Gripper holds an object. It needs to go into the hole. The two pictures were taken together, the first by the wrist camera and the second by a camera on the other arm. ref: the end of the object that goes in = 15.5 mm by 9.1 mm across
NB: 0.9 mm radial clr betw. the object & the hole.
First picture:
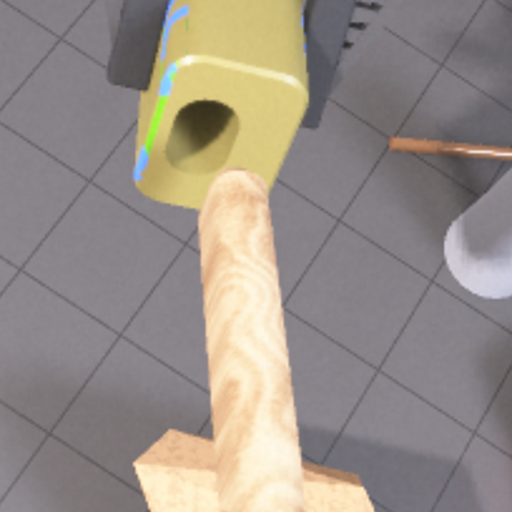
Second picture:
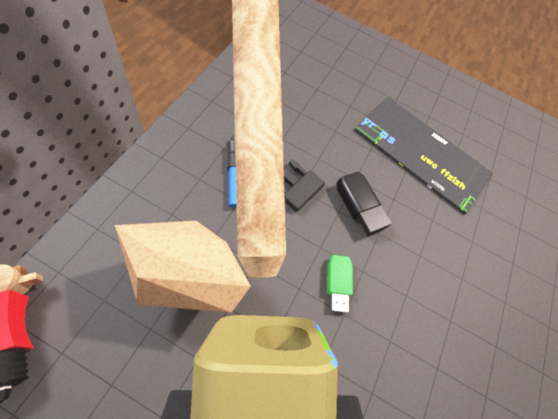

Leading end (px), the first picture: [230, 187]
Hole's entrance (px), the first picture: [202, 138]
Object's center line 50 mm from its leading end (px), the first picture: [256, 455]
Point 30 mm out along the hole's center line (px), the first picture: [198, 274]
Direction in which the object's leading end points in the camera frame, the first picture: [-0.12, -0.77, 0.63]
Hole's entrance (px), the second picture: [282, 336]
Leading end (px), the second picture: [262, 274]
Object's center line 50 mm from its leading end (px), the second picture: [256, 29]
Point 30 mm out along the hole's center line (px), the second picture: [287, 187]
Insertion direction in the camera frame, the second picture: [-0.04, 1.00, -0.08]
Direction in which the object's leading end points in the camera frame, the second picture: [0.03, 1.00, -0.07]
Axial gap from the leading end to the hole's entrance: 12.3 mm
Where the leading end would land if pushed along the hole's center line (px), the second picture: [260, 338]
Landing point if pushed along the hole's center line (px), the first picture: [230, 135]

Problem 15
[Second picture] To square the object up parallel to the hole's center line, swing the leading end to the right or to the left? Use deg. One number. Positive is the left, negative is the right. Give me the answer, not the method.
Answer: 4

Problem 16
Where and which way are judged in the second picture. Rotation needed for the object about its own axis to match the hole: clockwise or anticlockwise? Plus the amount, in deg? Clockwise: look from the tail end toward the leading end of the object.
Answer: 0 degrees

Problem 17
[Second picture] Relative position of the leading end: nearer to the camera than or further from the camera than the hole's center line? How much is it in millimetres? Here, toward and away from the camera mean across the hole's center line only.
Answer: Nearer, 2.2 mm

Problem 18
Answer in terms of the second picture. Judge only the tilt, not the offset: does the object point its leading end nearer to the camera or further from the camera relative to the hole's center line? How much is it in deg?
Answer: Further, 1 degree

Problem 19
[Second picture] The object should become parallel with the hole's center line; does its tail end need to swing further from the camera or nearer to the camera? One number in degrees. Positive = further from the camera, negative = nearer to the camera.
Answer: 1
